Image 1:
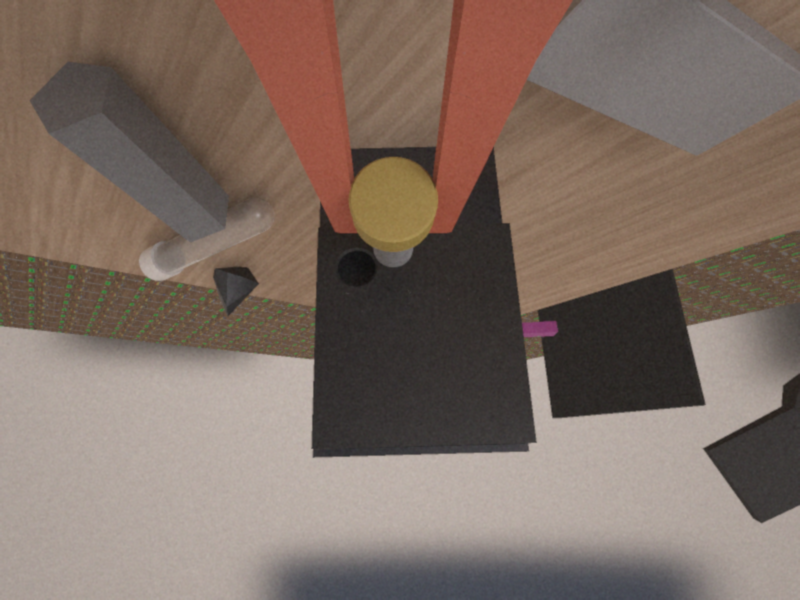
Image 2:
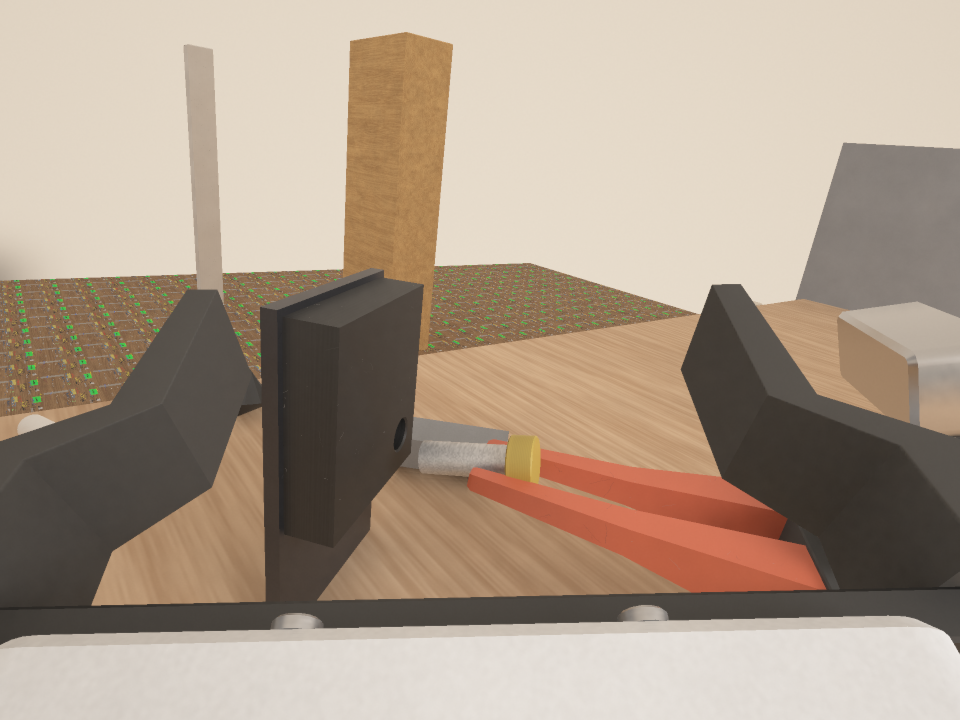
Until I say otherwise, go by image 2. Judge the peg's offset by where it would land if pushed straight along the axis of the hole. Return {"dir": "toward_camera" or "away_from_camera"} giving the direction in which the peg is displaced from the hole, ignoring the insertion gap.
{"dir": "toward_camera"}
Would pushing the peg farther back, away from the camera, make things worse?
No
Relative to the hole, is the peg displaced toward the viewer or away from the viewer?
Toward the viewer
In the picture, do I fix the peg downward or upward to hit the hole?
Fix it upward in the picture.
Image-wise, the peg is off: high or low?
Low
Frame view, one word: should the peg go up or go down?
up
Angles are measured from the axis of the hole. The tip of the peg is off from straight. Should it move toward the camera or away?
toward
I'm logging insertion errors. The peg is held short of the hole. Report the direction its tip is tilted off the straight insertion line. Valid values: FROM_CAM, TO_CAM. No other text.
FROM_CAM
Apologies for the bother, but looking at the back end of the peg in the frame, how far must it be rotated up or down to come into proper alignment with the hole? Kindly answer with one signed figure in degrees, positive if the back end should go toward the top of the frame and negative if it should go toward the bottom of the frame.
-9°
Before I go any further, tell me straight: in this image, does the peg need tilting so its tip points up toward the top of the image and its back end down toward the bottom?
Yes
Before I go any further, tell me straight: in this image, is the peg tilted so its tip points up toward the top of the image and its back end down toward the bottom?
No
